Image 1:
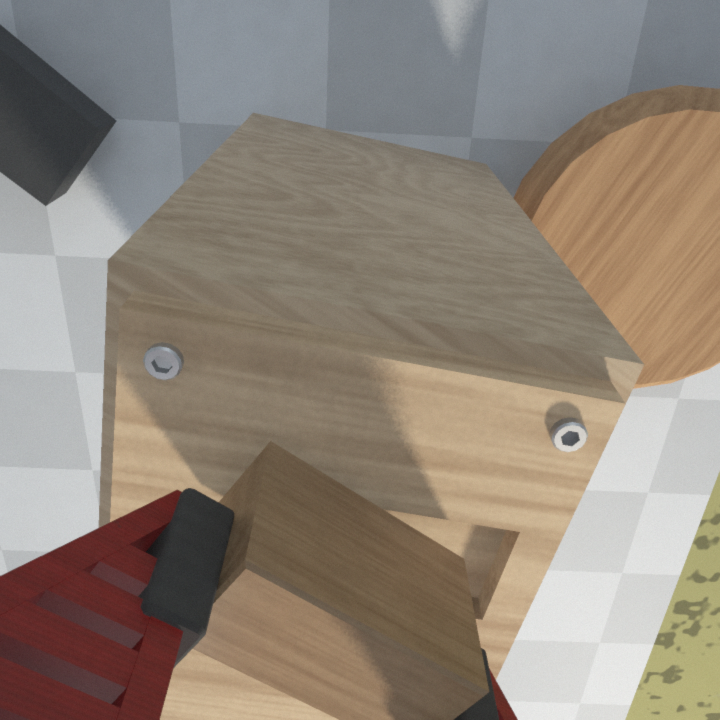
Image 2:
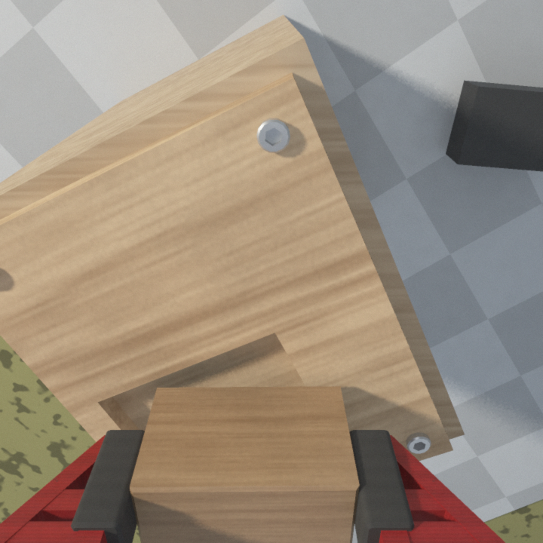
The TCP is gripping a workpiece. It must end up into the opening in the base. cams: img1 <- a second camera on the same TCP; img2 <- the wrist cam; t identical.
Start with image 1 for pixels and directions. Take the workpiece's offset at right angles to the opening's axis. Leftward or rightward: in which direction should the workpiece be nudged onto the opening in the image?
Rightward
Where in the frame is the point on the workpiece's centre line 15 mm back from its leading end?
(337, 622)
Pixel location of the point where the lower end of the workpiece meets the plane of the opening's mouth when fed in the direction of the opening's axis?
(340, 526)
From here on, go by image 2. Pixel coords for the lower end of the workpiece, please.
(249, 414)
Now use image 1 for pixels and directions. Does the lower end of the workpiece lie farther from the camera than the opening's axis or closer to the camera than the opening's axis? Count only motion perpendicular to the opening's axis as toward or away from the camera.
closer
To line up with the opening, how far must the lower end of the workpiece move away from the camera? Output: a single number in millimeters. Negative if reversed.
5.9
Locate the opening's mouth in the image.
(378, 558)
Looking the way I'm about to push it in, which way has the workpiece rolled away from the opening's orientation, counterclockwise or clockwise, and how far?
Clockwise, 26°.
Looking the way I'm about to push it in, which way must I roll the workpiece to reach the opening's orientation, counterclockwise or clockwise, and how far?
Counterclockwise, 26°.
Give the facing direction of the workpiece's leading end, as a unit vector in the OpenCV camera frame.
[0.00, -0.46, 0.89]
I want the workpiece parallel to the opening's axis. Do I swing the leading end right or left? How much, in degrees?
0°
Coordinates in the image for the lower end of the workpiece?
(340, 532)
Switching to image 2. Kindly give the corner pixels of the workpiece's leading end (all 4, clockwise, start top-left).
(160, 387), (337, 386), (332, 439), (168, 440)
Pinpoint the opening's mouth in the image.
(207, 403)
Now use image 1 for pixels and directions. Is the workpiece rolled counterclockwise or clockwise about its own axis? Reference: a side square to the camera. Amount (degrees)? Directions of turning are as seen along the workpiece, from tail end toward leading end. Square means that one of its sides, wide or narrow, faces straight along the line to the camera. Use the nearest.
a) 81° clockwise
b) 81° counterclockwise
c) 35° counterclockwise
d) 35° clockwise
d
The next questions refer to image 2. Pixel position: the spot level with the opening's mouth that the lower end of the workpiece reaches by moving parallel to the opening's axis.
(250, 409)
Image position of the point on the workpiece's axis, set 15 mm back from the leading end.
(247, 484)
